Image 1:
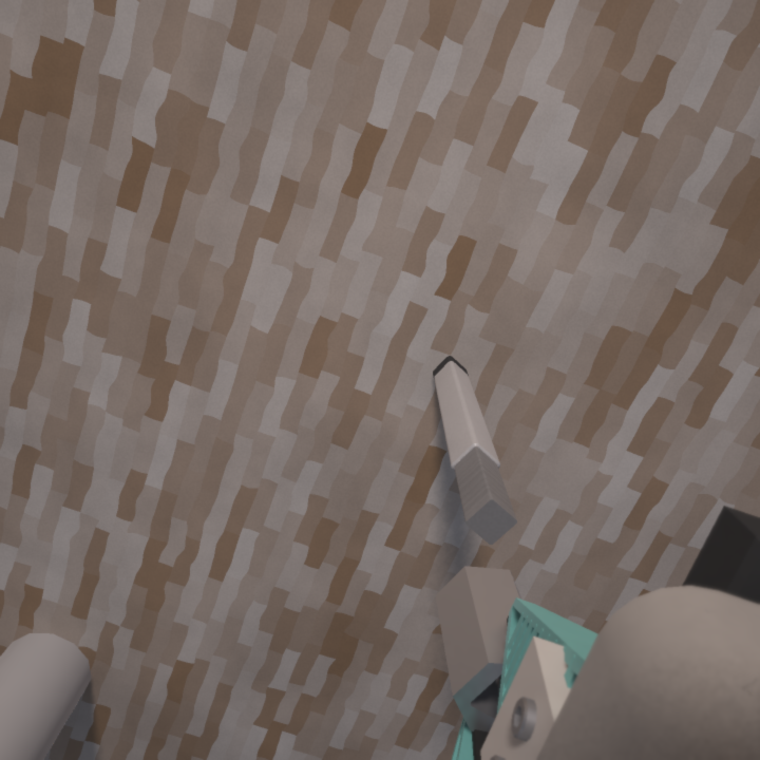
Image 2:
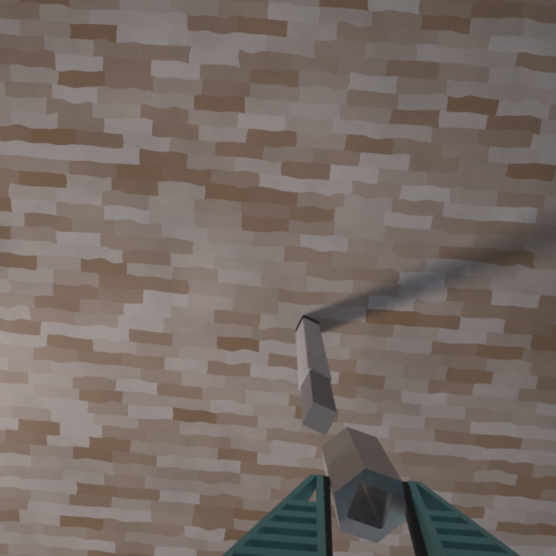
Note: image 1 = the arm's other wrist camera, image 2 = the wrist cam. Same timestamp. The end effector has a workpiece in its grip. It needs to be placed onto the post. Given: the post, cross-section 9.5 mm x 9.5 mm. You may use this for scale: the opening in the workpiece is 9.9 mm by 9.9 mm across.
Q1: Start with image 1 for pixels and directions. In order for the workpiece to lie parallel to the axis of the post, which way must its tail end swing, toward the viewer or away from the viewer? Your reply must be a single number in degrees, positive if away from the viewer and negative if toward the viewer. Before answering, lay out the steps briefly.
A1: If it were straight, the workpiece would be seen about 38° from end-on
It's seen about 43° from end-on
Its tail end leans 43 - 38 = 5° away from the viewer, so its leading end points toward the viewer
Answer: -5

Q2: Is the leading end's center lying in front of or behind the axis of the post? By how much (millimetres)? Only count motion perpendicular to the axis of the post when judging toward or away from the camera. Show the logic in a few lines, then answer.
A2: Image 1: leading end at [479, 598], post at [491, 522]
Image 2: leading end at [351, 457], post at [319, 418]
Let g be the gap along the axis, d the offset away from image 1's camera, and s the offset to the right in image 1
s ≈ -6.8 mm
In image 1 it looks 15.3 mm out along the axis: 0.53 g + 0.85 d + 0.03 s = 15.3
In image 2 it looks 12.4 mm out along the axis: 0.44 g - 0.36 d - 0.83 s = 12.4
Solving: g = 20.0 mm, d = 5.7 mm
Answer: 5.7 mm behind

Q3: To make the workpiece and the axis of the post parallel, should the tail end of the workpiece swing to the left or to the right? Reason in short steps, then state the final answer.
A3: Leading end at [479, 598]
20 mm back along its center line: [498, 670]
If it were straight, that would be at [492, 664]
The difference has a component of 4.0 px to the right
At about 5.18 px/mm, that's 4.0 / 5.18 = 0.8 mm
Its tail end leans asin(0.8 / 20) = 2° that way, so its leading end points to the left
Answer: left

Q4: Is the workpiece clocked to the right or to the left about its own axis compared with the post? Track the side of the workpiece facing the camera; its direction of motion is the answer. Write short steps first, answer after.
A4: Across its leading end, its midline runs from [452, 624] to [507, 570]
Matched to the post, that would run from [449, 622] to [510, 572]
So it's rolled about 5° to the left
Answer: left

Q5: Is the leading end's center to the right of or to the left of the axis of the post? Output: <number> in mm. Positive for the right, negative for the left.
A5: -6.8

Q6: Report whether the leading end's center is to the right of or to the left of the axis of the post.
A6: left
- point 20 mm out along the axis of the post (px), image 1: [504, 570]
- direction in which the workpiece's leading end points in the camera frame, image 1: [-0.03, -0.40, 0.92]
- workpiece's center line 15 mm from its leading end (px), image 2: [361, 482]
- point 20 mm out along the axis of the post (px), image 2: [323, 448]
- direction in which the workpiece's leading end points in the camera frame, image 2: [-0.02, -0.09, 1.00]
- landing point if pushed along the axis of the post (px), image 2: [343, 426]
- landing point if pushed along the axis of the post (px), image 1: [469, 547]
